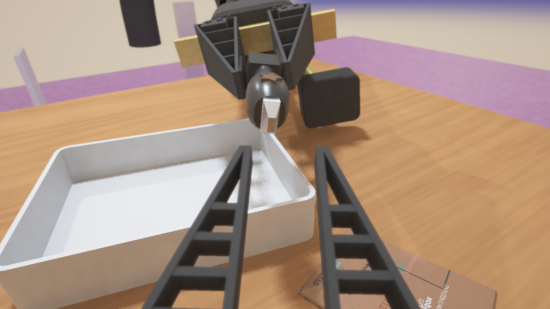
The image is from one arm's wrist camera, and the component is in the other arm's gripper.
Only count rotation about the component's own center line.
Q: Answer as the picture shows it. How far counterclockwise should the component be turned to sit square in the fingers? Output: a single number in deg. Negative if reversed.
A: +16

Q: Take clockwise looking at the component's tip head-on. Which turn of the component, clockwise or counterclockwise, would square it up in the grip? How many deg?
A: Counterclockwise, 16°

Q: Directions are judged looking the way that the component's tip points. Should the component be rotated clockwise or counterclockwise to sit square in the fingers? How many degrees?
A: Clockwise, 16°
